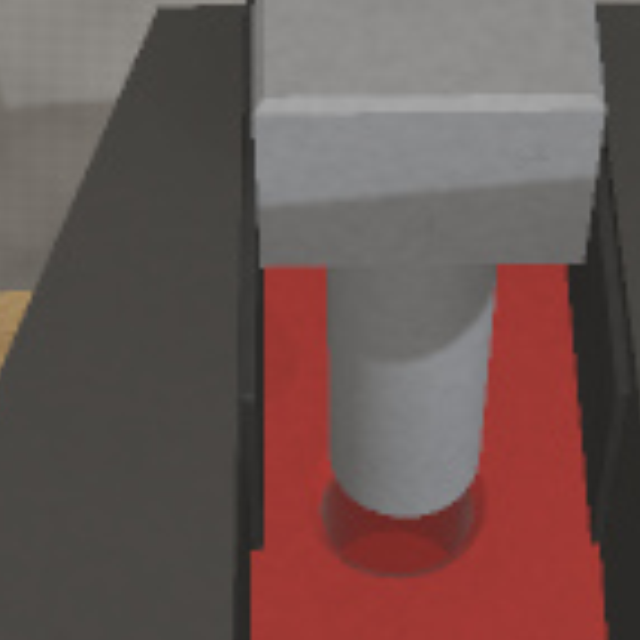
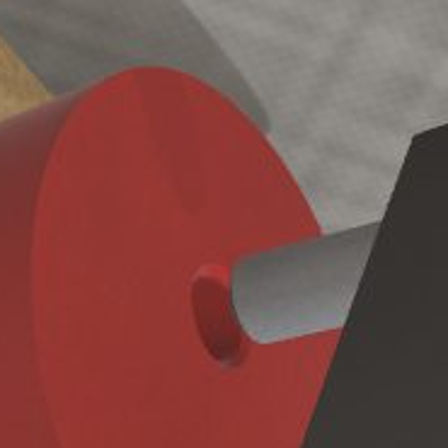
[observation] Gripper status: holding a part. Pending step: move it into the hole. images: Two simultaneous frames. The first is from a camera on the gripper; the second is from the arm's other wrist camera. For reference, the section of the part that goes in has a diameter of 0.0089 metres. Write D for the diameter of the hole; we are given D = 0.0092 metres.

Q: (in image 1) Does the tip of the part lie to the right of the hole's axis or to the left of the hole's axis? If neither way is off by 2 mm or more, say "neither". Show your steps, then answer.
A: Tip at (404, 460), hole at (397, 500)
Gap along the axis ≈ 2.5 mm
Pushed straight in, it lands at (403, 482)
Its miss has a component of 5.3 px right
Scale that way ≈ 16.65 px/mm
Offset = 5.3 / 16.65 = 0.3 mm
=> neither
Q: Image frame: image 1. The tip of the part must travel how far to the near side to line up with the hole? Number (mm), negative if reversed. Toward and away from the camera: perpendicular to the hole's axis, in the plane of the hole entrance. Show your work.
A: Image 1: tip at (404, 460), hole at (397, 500)
Image 2: tip at (247, 301), hole at (222, 315)
Let g be the gap along the axis, d the offset away from image 1's camera, and s the offset to the right in image 1
s ≈ 0.3 mm
In image 1 it looks 2.4 mm out along the axis: 0.52 g + 0.86 d = 2.4
In image 2 it looks 2.8 mm out along the axis: 0.86 g + 0.36 d + 0.35 s = 2.8
Solving: g = 2.6 mm, d = 1.2 mm
=> 1.2
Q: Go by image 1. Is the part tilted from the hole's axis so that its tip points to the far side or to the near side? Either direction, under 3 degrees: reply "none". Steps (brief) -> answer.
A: Tip at (404, 460)
30 mm back along its center line: (416, 153)
If it were straight, that would be at (416, 134)
The difference has a component of 18.1 px to the near side
At about 15.72 px/mm, that's 18.1 / 15.72 = 1.2 mm
Its rear end leans asin(1.2 / 30) = 2° that way, so its tip points to the far side
=> none
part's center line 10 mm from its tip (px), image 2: (334, 280)
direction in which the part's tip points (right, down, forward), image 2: [-0.92, 0.22, 0.33]
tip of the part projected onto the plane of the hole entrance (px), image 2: (226, 307)
